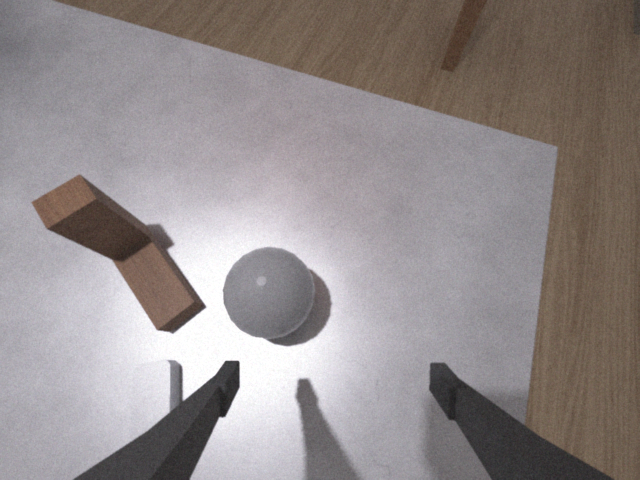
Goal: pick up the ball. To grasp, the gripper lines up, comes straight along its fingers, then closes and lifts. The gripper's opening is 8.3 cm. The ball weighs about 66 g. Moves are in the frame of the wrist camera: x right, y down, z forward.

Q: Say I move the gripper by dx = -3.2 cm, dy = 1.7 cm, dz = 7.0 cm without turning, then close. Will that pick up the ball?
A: No.

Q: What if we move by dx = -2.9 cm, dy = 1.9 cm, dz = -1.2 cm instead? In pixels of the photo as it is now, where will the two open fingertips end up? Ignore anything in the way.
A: (159, 436) and (367, 439)

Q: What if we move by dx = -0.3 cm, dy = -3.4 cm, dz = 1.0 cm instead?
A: (241, 293) and (415, 295)

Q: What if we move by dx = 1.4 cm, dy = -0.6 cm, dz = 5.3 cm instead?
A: (286, 325) and (420, 327)

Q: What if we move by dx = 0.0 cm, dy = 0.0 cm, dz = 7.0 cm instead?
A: (268, 326) and (390, 328)

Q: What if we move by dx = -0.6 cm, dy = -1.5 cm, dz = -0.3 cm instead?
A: (225, 341) and (418, 343)

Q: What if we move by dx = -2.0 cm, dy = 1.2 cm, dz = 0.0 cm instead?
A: (194, 401) and (382, 403)

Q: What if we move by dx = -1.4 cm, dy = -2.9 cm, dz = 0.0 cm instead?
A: (209, 308) and (397, 310)

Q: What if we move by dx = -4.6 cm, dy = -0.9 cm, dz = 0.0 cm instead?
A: (136, 352) and (324, 354)
